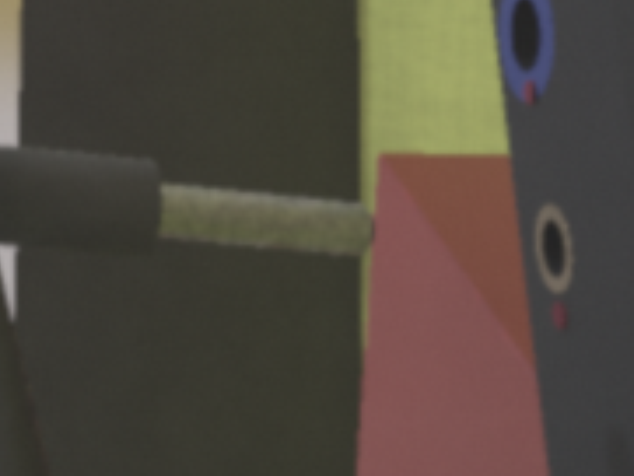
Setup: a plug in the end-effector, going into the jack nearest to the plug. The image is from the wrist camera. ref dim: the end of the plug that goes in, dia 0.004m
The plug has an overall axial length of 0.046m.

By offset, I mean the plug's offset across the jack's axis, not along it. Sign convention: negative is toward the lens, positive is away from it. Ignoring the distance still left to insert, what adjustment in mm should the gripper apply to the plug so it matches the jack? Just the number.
2.3
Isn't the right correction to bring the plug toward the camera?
No
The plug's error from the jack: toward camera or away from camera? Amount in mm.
Toward camera, 2.3 mm.
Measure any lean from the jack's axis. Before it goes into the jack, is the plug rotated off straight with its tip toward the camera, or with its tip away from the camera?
It's rotated with its tip away from the camera.
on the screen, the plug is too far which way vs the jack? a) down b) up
b
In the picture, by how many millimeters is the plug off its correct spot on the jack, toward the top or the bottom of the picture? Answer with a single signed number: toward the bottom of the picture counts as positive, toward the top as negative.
-1.1 mm
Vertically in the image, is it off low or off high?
High
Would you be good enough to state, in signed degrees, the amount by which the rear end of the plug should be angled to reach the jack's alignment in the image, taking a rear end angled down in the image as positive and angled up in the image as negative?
+4°
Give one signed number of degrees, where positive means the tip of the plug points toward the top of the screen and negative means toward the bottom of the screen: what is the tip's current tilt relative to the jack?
-4
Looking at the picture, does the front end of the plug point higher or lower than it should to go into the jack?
lower
